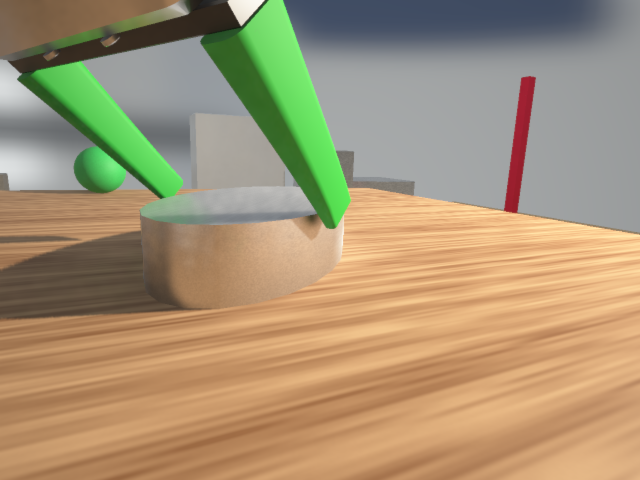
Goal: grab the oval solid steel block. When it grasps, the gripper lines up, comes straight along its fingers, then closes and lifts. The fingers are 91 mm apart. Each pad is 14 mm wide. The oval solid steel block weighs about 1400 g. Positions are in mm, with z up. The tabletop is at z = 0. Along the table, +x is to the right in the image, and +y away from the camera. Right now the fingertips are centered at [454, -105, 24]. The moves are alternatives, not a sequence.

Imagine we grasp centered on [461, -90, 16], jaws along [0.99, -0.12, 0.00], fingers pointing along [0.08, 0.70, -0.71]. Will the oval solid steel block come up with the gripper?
Yes.

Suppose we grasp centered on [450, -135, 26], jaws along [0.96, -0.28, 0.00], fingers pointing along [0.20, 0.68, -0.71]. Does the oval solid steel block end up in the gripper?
No

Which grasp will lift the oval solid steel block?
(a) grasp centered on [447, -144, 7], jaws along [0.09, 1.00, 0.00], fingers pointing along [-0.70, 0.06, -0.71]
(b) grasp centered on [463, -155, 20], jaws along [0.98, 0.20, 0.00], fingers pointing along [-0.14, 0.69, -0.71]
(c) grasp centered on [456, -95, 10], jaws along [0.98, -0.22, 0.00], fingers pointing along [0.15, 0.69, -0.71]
(c)
